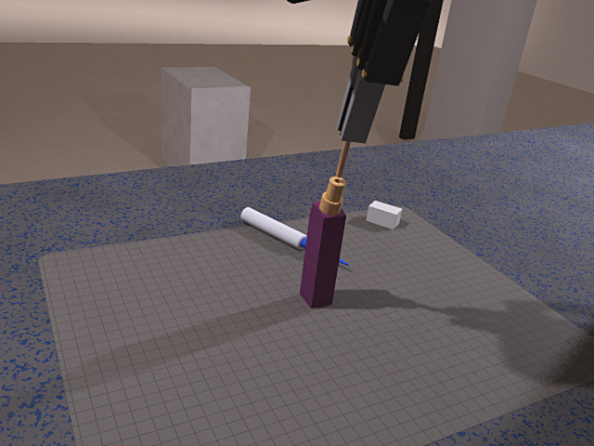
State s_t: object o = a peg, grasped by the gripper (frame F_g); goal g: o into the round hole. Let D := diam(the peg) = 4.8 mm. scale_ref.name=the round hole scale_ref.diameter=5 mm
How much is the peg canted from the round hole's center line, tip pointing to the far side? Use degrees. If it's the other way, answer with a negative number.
7
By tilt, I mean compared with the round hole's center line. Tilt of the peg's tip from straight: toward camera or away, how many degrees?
Away, 7°
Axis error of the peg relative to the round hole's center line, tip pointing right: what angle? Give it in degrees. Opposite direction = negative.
2
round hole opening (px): [337, 180]
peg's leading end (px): [338, 175]
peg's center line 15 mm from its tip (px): [342, 159]
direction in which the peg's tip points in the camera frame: [-0.14, 0.70, 0.70]
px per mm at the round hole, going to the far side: 0.8
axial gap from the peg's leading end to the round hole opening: 3.9 mm
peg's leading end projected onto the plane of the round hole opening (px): [337, 180]
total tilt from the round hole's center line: 7°
